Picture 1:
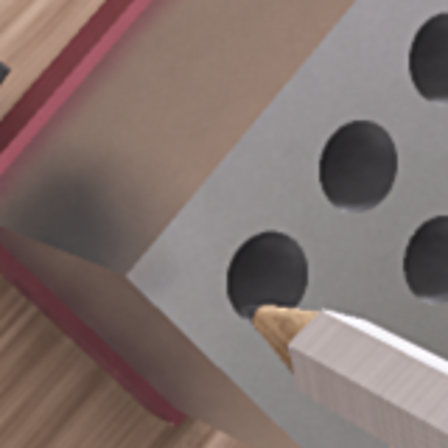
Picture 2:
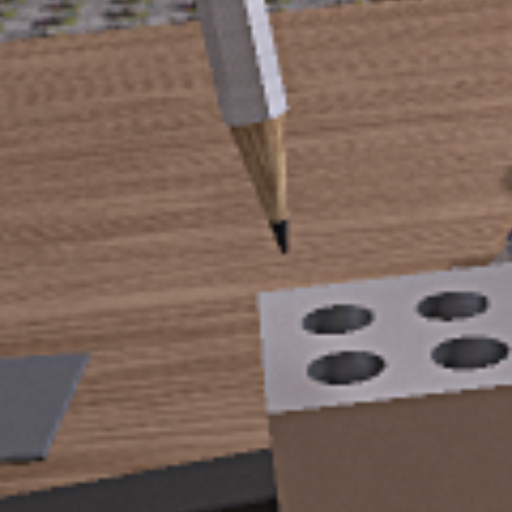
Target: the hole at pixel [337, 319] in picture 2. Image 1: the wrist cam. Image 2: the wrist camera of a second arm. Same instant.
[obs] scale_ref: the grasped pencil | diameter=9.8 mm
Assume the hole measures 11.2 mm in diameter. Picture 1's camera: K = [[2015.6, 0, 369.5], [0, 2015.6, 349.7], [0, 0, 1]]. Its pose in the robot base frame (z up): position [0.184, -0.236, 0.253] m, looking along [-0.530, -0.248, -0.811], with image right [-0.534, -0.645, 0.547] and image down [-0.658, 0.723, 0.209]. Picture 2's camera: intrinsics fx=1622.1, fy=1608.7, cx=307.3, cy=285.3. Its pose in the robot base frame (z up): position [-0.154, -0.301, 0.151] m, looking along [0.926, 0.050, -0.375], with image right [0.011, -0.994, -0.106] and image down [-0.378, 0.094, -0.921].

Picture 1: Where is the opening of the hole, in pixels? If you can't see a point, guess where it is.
[267, 278]
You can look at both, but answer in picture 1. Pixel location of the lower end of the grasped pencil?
[245, 308]
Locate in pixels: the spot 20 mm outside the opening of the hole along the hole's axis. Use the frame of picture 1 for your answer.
[360, 311]
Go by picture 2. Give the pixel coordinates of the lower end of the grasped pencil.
[284, 252]
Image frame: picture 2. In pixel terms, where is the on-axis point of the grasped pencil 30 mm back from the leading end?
[243, 61]
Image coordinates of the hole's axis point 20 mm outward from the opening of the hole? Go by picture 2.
[323, 195]
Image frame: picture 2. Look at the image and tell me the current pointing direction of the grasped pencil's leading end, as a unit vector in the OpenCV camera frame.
[0.20, 0.93, 0.31]
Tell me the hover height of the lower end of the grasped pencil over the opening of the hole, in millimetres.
9.7 mm
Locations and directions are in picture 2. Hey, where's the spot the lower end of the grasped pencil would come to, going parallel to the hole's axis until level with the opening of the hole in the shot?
[291, 311]
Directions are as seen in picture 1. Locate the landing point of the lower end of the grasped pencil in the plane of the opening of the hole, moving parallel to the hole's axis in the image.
[203, 292]
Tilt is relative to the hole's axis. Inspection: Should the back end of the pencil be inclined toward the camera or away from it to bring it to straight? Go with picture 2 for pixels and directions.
The back end should be inclined 3.9° toward the camera.
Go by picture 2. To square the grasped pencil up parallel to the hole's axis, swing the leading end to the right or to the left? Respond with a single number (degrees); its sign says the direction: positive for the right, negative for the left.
-5.2
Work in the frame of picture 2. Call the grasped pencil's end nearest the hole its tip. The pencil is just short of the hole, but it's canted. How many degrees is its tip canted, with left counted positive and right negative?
-5.2°
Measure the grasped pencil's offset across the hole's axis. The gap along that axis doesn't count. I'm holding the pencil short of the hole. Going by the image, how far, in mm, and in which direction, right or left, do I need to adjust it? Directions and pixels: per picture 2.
6.7 mm, right
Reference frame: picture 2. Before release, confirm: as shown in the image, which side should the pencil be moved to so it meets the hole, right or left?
Right
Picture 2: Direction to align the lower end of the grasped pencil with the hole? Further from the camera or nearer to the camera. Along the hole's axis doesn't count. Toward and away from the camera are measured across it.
nearer
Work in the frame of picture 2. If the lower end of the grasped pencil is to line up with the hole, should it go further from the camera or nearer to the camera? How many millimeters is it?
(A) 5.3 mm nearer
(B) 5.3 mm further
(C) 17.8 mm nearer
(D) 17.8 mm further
A
